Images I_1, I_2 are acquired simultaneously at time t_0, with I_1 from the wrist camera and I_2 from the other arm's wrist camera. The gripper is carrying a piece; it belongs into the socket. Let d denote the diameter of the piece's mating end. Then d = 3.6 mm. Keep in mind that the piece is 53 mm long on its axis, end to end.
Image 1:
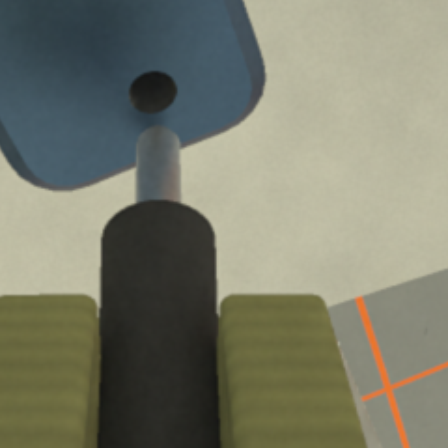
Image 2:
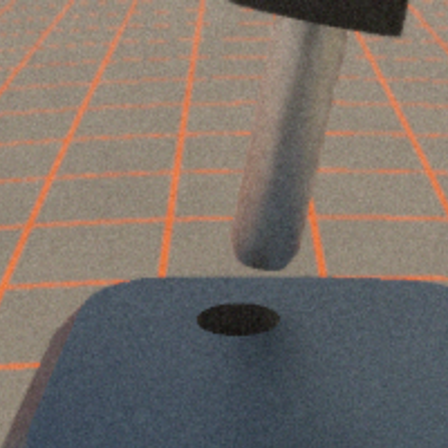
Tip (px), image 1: [158, 137]
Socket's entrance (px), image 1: [152, 92]
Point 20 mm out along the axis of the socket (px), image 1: [203, 237]
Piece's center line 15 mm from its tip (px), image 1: [158, 264]
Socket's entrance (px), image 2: [238, 318]
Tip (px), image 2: [260, 261]
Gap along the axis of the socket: 1.8 mm
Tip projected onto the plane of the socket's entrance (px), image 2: [260, 294]
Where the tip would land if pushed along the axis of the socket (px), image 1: [154, 126]
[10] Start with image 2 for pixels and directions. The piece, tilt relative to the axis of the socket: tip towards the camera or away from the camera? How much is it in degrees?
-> 1.6° towards
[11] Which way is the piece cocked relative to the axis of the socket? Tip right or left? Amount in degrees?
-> 11.0° left
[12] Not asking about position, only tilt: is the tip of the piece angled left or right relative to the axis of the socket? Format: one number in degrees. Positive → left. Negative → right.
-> 11.0
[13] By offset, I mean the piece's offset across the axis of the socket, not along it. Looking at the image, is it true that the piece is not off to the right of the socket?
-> No
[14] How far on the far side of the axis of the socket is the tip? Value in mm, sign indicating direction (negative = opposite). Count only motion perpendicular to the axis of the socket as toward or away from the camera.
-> 3.2
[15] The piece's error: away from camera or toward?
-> Away from the camera.
